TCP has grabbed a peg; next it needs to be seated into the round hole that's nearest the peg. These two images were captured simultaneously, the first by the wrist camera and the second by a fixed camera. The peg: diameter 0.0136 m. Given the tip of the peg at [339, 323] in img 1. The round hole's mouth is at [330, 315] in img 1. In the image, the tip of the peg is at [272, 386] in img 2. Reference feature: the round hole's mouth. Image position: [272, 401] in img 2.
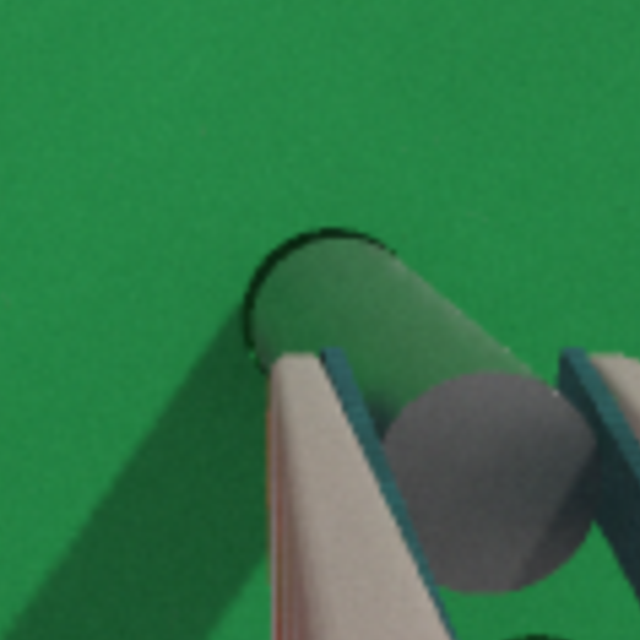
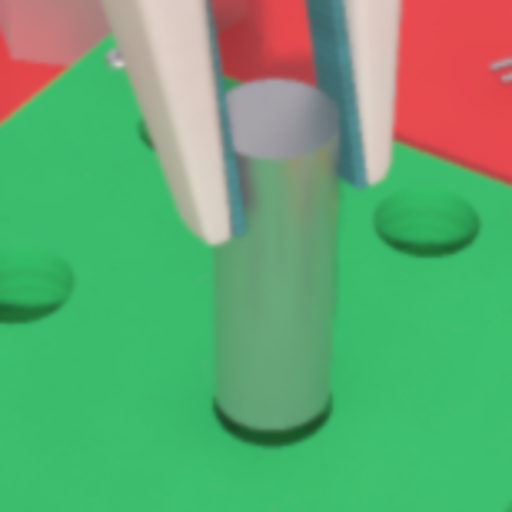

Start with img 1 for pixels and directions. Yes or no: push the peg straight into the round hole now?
Yes. It's lined up and straight, so push it straight in.
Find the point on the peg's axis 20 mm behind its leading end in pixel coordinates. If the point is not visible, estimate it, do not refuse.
[402, 392]
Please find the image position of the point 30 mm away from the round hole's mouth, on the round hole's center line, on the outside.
[428, 424]
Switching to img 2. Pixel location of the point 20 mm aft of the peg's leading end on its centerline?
[273, 259]
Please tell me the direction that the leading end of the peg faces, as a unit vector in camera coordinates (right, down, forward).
[-0.04, 0.83, 0.55]
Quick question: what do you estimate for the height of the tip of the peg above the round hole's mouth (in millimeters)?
2.7
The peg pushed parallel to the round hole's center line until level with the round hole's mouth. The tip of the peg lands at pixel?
[272, 402]
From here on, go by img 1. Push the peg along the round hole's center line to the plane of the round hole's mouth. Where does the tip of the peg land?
[331, 315]
